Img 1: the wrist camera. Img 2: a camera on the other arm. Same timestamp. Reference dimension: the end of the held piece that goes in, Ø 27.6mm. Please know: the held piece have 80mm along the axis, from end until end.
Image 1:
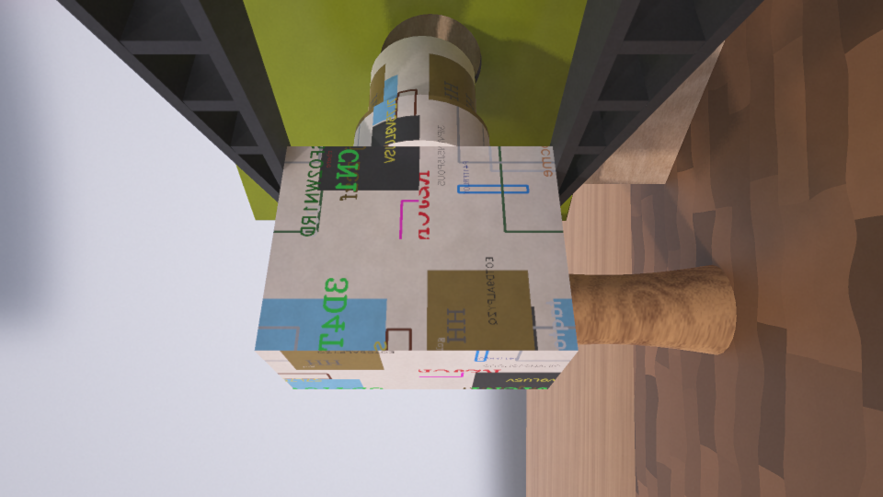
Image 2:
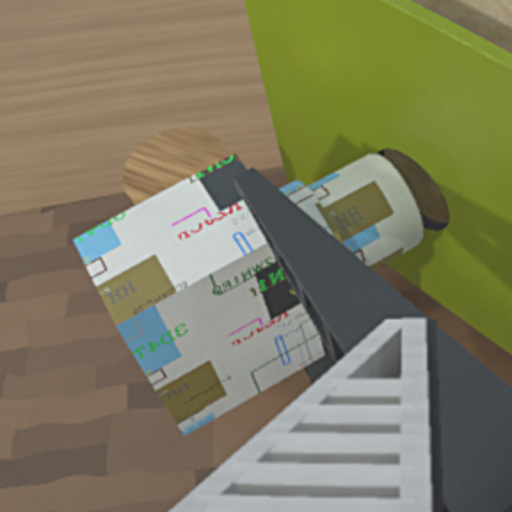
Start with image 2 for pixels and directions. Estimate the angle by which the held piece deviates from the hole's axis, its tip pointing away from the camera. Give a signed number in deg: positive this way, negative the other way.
-8

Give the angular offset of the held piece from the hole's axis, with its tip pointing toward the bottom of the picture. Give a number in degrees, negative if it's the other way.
+12

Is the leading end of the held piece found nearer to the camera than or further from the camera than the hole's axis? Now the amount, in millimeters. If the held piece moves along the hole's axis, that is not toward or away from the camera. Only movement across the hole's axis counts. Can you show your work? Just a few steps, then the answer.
Image 2: tip at (396, 198), hole at (411, 190)
Image 1: tip at (423, 75), hole at (430, 64)
Let g be the gap along the axis, d the offset away from image 2's camera, and s the offset downward in image 2
s ≈ -1.1 mm
In image 2 it looks 4.4 mm out along the axis: 0.89 g + 0.45 d = 4.4
In image 1 it looks -2.0 mm across the axis (right is positive): 0.86 d + 0.51 s = -2.0
Solving: g = 5.8 mm, d = -1.7 mm
Answer: nearer, 1.7 mm
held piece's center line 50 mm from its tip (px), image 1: (420, 239)
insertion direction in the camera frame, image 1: [0.00, -0.74, 0.67]
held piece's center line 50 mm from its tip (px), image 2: (233, 287)
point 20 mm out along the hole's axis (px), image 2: (360, 235)
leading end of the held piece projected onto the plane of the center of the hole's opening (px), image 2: (410, 185)
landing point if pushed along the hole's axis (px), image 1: (423, 64)

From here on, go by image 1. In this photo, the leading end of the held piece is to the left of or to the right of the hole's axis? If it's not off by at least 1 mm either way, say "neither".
left

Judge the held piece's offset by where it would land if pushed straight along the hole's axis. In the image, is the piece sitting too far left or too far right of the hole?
Left
